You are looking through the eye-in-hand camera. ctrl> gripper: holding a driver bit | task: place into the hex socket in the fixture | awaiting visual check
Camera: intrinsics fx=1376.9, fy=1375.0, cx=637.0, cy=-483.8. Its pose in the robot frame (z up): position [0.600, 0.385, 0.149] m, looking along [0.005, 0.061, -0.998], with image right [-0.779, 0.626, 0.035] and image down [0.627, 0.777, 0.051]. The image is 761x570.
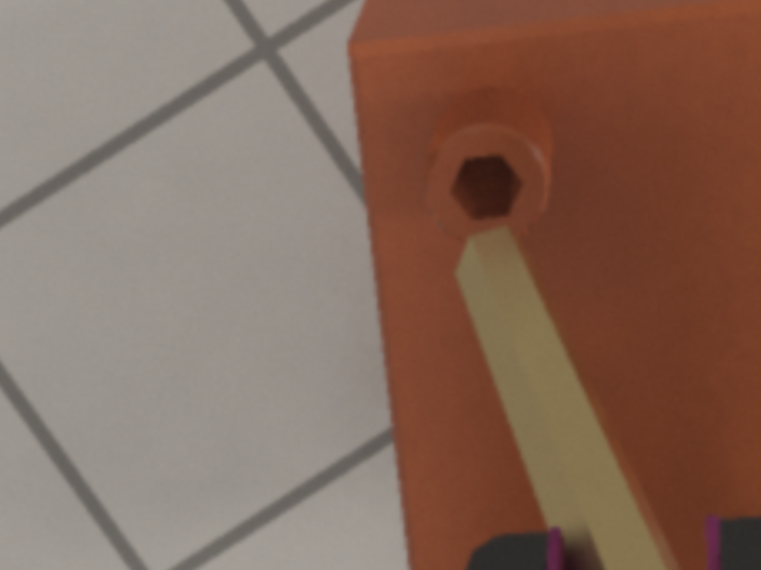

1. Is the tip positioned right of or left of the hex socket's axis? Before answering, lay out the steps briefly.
Tip at (491,260), hex socket at (486,187)
Gap along the axis ≈ 9.4 mm
Pushed straight in, it lands at (499,196)
Its miss has a component of 13.8 px right
Scale that way ≈ 11.48 px/mm
Offset = 13.8 / 11.48 = 1.2 mm
Final answer: Right
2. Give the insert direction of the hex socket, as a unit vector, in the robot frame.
[0.00, 0.00, -1.00]
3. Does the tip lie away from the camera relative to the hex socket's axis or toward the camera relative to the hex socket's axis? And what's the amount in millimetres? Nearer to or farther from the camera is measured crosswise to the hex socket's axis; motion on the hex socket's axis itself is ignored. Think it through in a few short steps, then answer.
Tip at (491,260), hex socket at (486,187)
Gap along the axis ≈ 9.4 mm
Pushed straight in, it lands at (499,196)
Its miss has a component of 7.6 px away from the camera
Scale that way ≈ 11.18 px/mm
Offset = 7.6 / 11.18 = 0.7 mm
Final answer: Away, 0.7 mm
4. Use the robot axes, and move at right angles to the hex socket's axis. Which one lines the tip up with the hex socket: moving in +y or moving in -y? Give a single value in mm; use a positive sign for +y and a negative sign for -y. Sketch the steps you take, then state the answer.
Move right ≈ -1.2 mm, along [-0.69, 0.72, 0.00]
Move away from the camera ≈ -0.7 mm, along [0.72, 0.69, 0.00]
y: -1.2 × 0.72 + -0.7 × 0.69 = -1.3 mm
Final answer: -1.3
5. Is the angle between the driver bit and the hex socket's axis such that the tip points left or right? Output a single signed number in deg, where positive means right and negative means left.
-16
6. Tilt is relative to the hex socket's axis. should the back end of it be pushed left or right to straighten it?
left
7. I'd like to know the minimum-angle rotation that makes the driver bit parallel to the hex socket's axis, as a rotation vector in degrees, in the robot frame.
[7, 15, 0]
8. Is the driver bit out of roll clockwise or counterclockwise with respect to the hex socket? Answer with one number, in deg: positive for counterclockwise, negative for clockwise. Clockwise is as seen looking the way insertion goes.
0
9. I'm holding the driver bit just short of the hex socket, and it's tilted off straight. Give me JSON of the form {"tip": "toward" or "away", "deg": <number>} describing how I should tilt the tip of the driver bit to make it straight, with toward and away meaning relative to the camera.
{"tip": "toward", "deg": 6}
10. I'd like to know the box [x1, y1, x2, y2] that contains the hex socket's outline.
[451, 154, 521, 220]
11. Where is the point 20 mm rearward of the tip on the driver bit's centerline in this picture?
(554,411)
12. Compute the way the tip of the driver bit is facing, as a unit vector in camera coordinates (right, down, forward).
[-0.31, 0.01, 0.95]
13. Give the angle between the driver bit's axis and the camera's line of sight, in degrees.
30°
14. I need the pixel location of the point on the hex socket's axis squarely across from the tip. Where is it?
(477,250)
